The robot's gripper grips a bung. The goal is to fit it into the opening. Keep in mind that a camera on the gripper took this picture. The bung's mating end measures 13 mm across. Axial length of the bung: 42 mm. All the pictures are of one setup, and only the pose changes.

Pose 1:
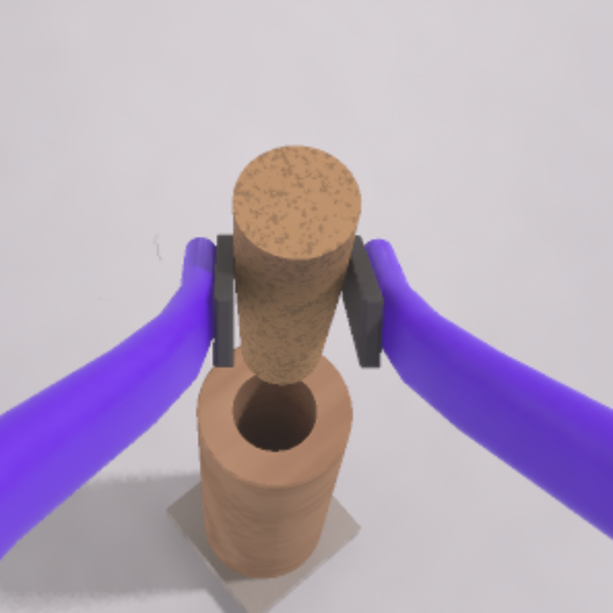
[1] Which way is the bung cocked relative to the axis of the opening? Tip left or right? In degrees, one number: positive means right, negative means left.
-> 0.0
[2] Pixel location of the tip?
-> (281, 345)
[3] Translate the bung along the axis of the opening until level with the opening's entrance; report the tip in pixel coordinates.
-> (274, 410)

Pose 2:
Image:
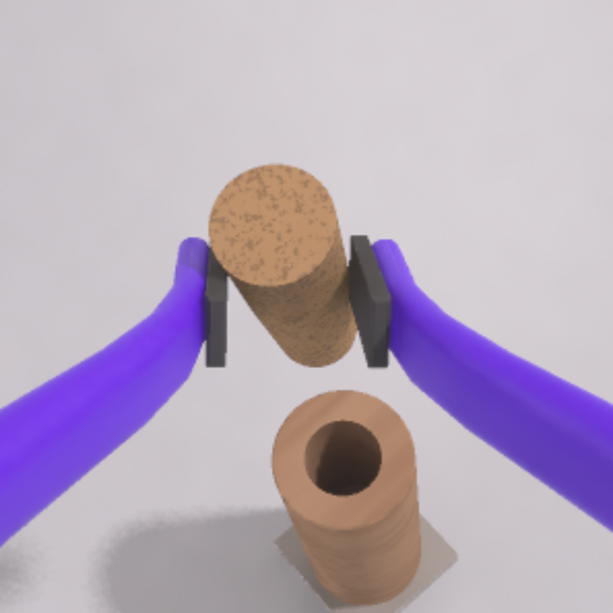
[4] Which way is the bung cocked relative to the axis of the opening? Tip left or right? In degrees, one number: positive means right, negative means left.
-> 2.9
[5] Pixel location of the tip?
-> (316, 327)
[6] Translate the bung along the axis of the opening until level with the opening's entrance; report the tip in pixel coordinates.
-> (340, 433)

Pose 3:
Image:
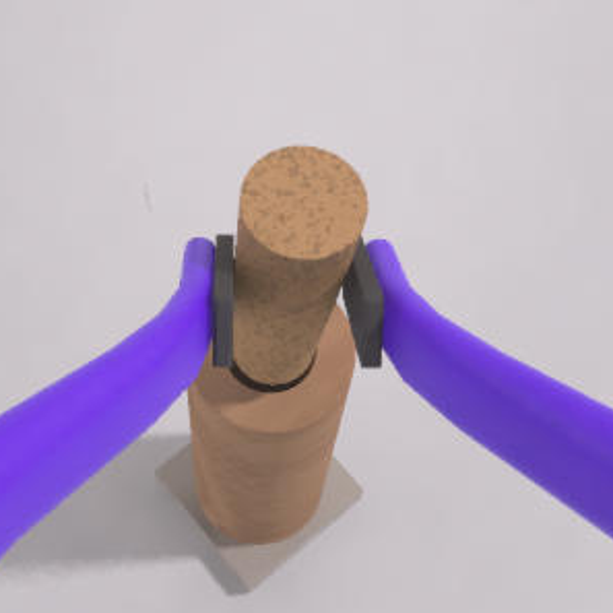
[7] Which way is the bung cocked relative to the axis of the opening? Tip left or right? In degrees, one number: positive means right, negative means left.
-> -2.7
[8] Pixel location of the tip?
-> (272, 345)
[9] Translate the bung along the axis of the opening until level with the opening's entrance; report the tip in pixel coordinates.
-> (270, 363)

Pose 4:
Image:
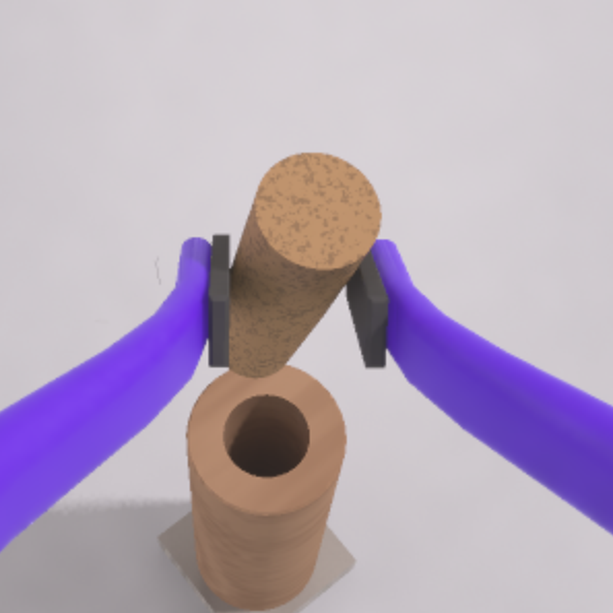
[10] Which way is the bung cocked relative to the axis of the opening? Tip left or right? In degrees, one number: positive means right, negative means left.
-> -8.6
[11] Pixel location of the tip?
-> (253, 339)
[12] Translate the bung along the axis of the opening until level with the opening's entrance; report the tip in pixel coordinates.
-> (250, 403)
